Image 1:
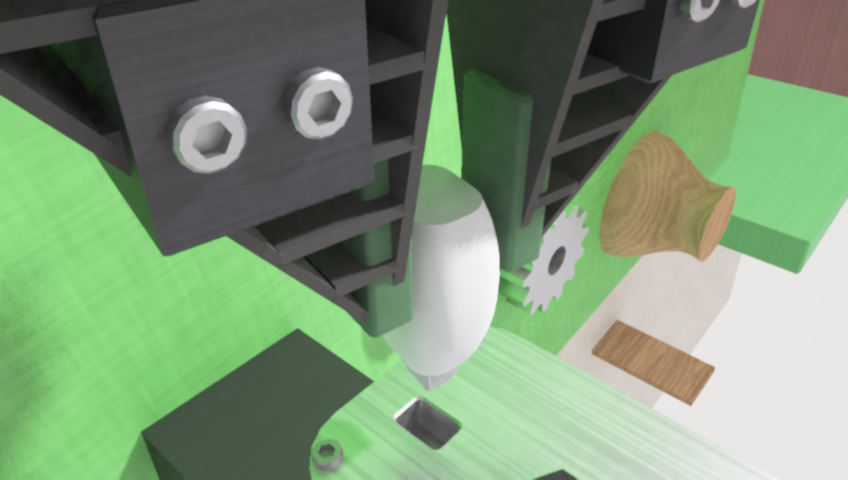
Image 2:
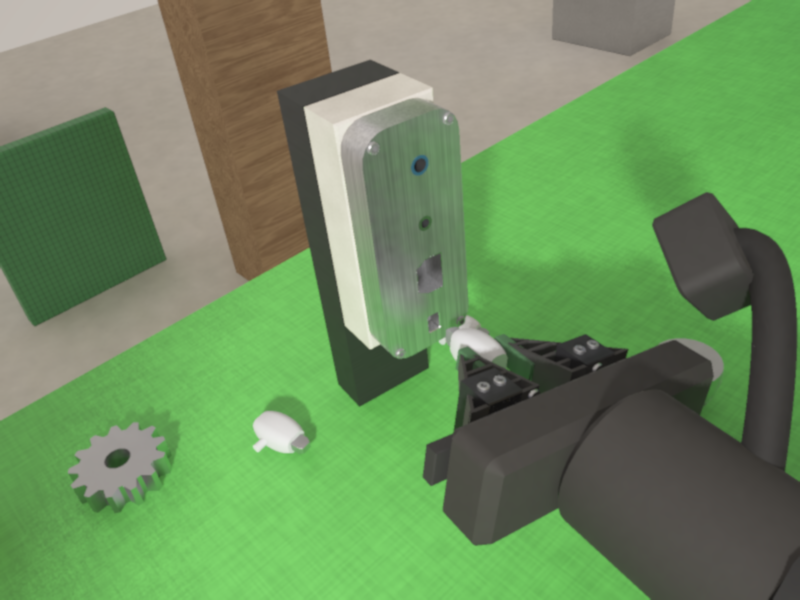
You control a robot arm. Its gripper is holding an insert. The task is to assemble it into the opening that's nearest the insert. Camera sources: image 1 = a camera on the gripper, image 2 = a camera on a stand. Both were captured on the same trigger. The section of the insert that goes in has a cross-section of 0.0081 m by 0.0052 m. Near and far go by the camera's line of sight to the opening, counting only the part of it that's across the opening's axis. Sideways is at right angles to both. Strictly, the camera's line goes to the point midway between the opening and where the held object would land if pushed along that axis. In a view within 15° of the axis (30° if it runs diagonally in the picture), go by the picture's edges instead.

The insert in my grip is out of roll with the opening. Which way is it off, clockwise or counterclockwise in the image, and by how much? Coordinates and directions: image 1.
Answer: Clockwise, by 12°.

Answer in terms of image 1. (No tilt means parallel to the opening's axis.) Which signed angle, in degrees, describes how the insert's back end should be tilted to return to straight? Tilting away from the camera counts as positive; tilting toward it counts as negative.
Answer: +4°

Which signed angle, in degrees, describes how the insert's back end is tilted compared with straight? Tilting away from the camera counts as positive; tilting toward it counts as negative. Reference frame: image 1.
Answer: -4°
